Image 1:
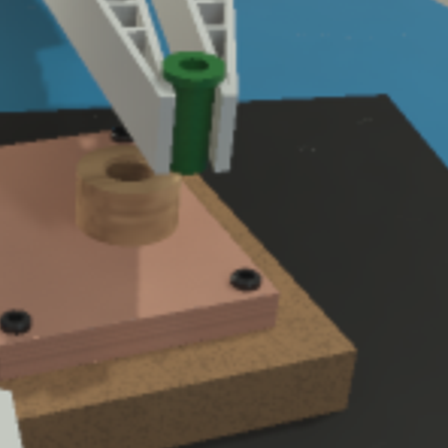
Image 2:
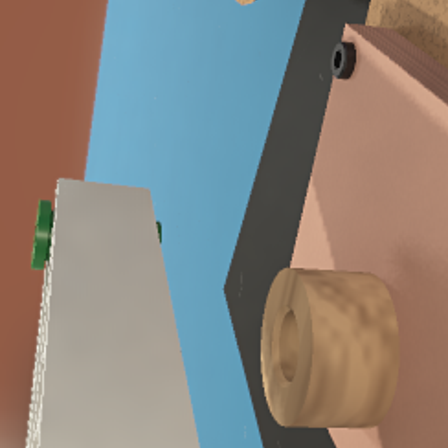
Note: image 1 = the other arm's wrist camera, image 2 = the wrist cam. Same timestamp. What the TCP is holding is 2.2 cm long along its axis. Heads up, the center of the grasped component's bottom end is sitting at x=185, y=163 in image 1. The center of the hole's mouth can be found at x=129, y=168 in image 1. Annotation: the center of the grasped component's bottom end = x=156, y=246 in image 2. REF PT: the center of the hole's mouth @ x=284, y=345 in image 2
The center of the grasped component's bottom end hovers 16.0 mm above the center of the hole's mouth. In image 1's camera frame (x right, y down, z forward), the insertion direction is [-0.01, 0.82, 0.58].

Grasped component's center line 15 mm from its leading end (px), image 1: x=191, y=96
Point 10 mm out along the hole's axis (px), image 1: x=131, y=128
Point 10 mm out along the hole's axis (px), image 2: x=223, y=343
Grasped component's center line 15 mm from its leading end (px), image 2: x=73, y=238
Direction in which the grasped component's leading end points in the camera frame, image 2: [0.98, 0.12, 0.18]
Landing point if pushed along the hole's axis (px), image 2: x=241, y=252
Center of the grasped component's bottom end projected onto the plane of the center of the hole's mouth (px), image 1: x=179, y=232
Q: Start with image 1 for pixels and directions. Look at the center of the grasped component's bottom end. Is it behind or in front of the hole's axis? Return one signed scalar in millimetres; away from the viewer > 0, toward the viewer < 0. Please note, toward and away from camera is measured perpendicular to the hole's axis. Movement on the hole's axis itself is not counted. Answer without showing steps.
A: -27.4
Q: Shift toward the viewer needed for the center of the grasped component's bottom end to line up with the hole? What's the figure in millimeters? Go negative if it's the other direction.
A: -27.4
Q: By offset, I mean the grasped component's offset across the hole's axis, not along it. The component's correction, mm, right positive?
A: -11.9 mm
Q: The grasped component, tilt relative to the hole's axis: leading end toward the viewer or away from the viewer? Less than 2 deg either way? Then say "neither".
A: Away
